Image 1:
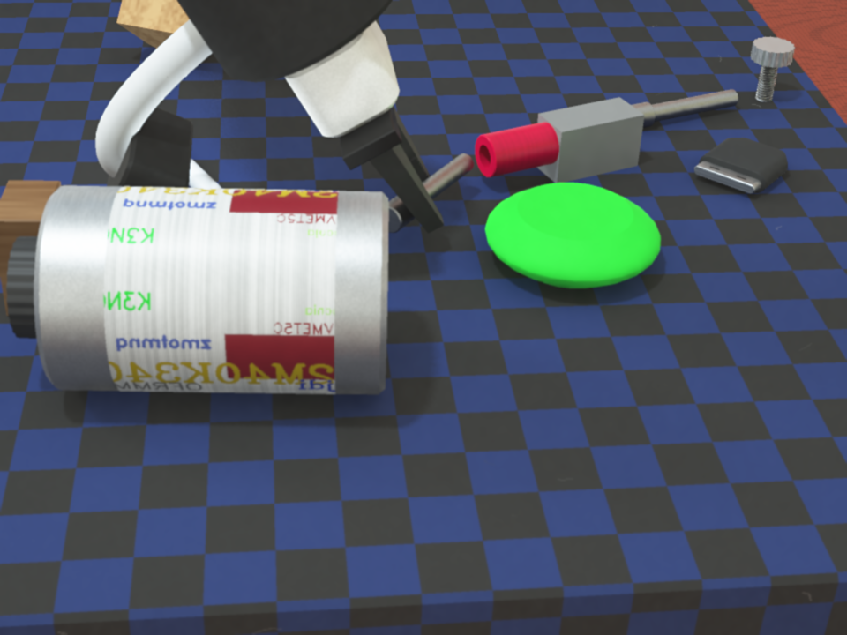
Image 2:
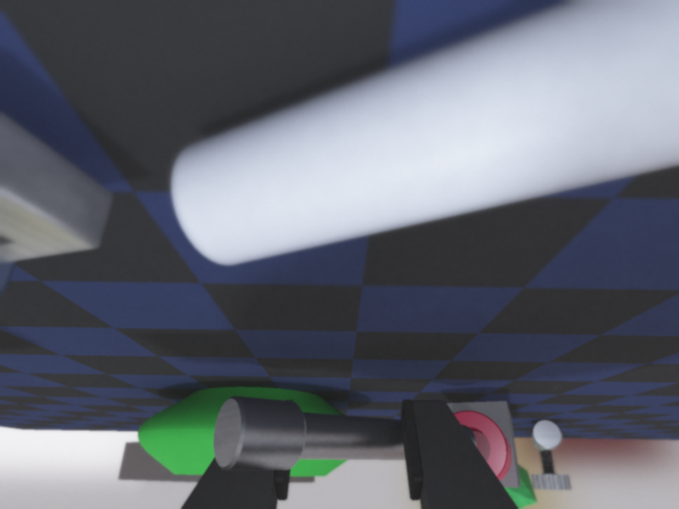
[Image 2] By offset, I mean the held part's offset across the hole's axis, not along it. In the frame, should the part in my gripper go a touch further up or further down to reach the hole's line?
down

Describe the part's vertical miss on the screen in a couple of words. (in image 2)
Too far up

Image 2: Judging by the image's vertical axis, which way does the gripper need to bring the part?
Down

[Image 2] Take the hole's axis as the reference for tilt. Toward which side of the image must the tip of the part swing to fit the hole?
Left

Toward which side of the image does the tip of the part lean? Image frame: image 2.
Right

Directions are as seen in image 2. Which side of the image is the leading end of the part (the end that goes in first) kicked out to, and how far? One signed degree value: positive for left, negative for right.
-31.9°
